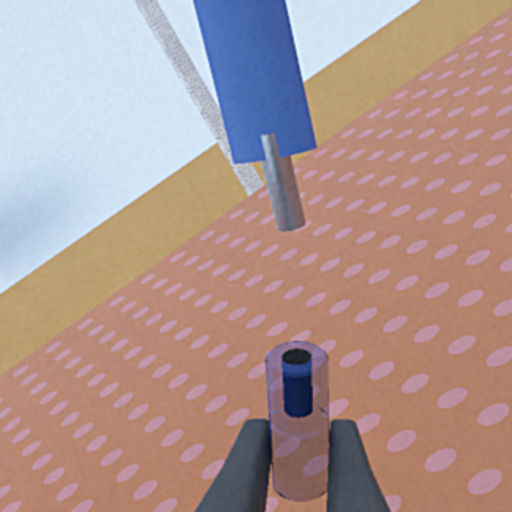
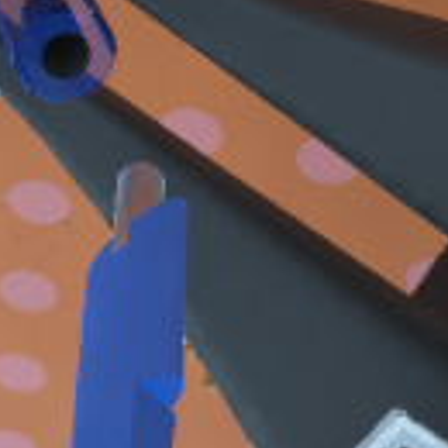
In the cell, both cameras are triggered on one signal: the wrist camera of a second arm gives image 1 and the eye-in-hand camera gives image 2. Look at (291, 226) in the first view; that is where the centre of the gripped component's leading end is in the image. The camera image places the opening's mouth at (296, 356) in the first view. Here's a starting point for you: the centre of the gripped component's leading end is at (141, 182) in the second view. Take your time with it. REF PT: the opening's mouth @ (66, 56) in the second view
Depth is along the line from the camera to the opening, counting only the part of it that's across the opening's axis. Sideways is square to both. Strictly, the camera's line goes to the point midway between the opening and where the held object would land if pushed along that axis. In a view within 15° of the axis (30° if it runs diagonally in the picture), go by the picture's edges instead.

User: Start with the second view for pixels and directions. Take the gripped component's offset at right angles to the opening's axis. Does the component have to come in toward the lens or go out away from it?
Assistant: in
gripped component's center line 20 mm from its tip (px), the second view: (132, 324)
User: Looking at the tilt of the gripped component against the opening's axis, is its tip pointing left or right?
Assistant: right
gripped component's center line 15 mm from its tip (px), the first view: (263, 107)
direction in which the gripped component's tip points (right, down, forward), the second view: [0.00, -0.59, 0.81]
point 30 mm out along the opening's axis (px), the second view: (146, 224)
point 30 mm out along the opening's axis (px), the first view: (288, 152)
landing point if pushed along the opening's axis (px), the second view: (86, 68)
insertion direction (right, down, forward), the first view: [0.01, 0.81, 0.59]
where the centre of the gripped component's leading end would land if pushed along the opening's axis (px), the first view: (297, 365)
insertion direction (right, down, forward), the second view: [-0.25, -0.54, 0.80]
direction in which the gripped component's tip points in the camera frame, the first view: [0.20, 0.88, 0.43]
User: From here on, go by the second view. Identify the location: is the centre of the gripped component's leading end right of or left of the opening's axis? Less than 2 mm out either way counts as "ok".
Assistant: ok
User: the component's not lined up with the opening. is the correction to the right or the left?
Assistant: to the left
